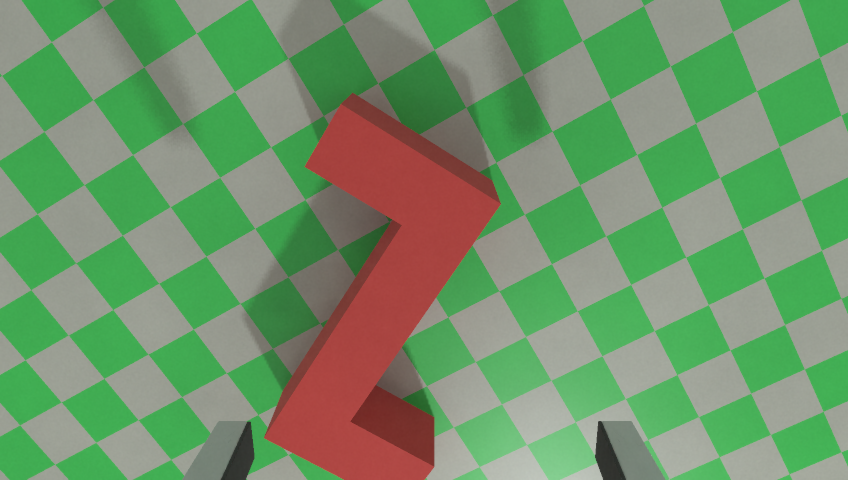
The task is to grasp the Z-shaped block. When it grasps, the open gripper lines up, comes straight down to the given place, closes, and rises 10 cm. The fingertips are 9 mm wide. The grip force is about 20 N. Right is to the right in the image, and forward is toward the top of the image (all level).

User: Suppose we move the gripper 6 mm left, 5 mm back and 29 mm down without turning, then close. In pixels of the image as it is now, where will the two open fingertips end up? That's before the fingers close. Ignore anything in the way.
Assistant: (260, 387) and (545, 386)

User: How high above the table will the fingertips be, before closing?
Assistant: 24 mm

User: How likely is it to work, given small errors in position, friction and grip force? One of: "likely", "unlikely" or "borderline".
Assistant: borderline
